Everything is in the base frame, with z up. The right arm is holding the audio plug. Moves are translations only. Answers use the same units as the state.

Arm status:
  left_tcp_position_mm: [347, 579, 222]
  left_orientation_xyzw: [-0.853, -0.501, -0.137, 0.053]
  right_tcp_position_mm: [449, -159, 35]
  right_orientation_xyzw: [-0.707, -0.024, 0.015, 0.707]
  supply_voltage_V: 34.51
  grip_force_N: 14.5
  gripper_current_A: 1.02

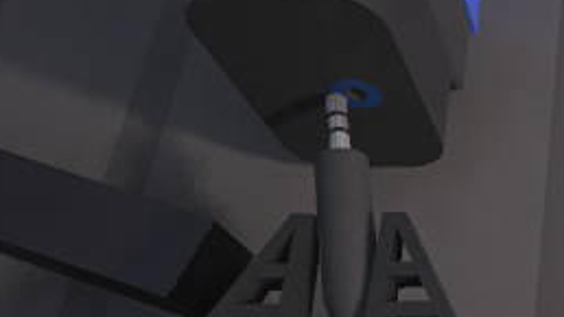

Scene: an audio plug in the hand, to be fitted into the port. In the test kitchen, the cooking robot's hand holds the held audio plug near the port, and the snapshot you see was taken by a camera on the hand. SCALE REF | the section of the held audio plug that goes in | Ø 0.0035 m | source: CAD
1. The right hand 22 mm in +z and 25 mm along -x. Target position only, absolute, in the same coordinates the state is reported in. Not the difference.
[424, -159, 57]
